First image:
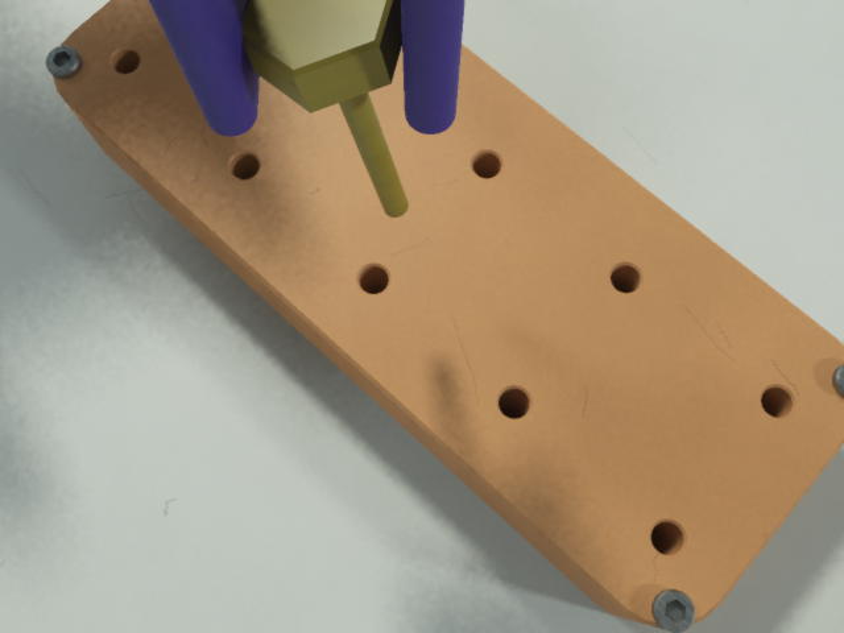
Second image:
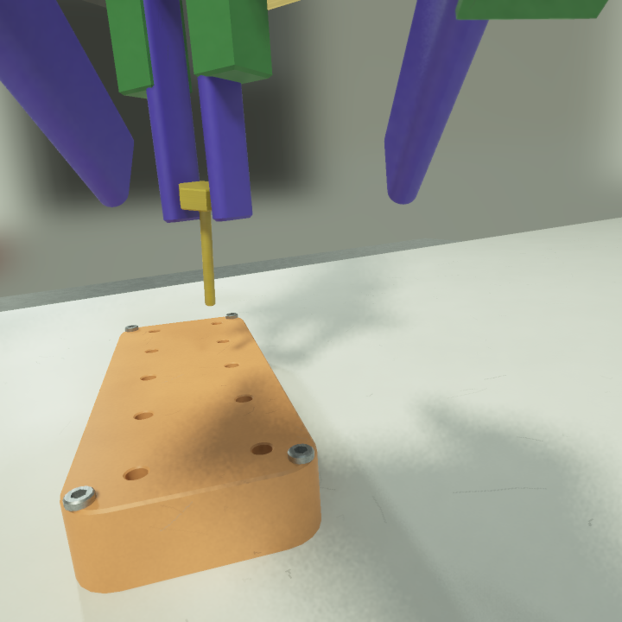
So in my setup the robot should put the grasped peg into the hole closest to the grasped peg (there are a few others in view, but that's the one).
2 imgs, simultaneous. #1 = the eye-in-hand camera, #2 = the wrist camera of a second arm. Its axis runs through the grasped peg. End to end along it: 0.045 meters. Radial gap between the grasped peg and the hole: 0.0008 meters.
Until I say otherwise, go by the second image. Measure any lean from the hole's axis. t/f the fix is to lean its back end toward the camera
false
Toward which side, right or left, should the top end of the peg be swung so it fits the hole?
left
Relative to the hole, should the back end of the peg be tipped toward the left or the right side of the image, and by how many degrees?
Toward the left side, 3 degrees
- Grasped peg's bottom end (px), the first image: (396, 207)
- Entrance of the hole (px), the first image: (373, 279)
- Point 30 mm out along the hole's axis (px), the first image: (363, 213)
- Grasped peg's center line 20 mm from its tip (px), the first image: (367, 134)
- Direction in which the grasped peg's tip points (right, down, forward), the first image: [0.16, 0.37, 0.91]
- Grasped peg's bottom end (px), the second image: (210, 304)
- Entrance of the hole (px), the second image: (232, 364)
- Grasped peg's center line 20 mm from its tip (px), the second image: (207, 254)
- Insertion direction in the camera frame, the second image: [0.06, 0.97, 0.24]
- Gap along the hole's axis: 25.0 mm
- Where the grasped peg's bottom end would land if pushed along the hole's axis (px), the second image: (217, 365)
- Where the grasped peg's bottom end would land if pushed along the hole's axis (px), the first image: (400, 262)
